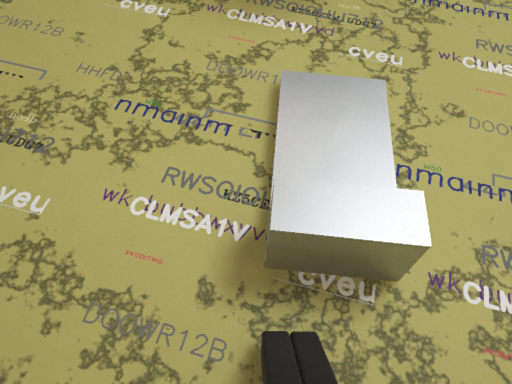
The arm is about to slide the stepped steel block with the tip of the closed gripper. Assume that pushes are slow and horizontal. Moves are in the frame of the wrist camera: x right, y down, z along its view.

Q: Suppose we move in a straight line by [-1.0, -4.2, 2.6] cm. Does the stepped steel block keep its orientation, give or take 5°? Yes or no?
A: No

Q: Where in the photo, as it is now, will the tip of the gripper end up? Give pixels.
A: [261, 229]

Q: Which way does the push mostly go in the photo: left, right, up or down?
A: up

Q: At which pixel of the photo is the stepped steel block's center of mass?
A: [335, 182]

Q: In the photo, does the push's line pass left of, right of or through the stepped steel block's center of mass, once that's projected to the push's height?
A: Left of it

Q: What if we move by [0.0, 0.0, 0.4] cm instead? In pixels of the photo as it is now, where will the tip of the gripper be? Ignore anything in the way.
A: [288, 343]

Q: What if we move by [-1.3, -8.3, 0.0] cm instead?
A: [255, 128]

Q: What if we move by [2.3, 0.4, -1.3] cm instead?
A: [357, 371]

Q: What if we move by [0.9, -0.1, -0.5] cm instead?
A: [314, 347]

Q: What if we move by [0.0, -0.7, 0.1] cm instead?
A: [289, 327]
